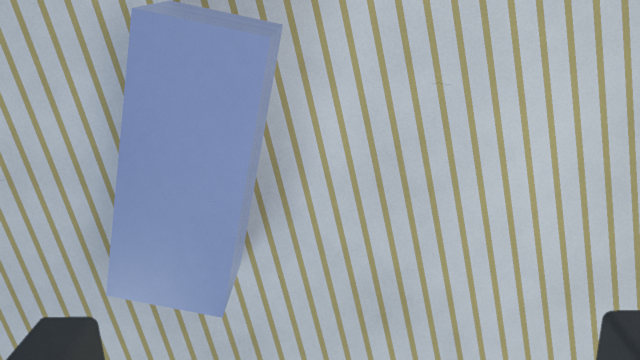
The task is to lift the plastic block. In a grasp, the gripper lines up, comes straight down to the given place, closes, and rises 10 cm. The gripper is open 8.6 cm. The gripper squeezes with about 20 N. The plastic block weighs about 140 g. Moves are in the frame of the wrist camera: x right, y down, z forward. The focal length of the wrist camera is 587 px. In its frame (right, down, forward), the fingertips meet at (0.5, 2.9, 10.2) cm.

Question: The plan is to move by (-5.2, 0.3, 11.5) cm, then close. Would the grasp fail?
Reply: No

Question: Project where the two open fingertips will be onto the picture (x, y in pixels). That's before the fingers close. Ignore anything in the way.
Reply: (79, 267) and (309, 263)

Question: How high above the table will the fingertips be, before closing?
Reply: 2.2 cm

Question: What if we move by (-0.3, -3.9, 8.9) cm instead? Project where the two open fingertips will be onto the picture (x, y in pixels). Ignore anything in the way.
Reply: (193, 150) and (456, 144)
